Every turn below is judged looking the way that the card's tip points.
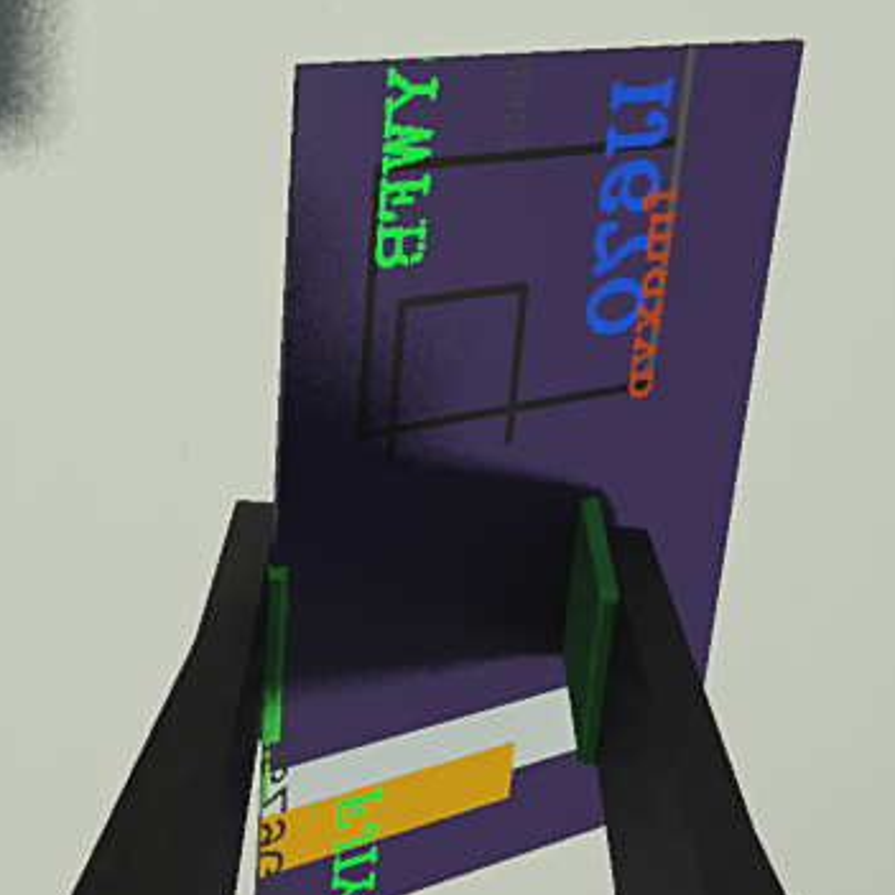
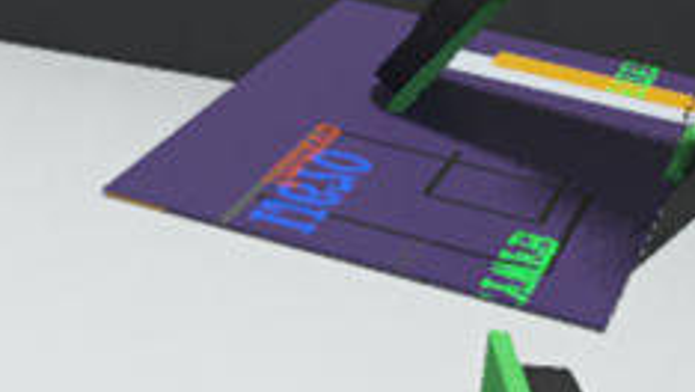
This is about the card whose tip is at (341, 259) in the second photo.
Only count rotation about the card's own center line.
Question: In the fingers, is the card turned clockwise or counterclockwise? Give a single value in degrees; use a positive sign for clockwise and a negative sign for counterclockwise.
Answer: 32
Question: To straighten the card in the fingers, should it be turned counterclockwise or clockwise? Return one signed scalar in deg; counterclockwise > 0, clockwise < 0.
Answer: 32
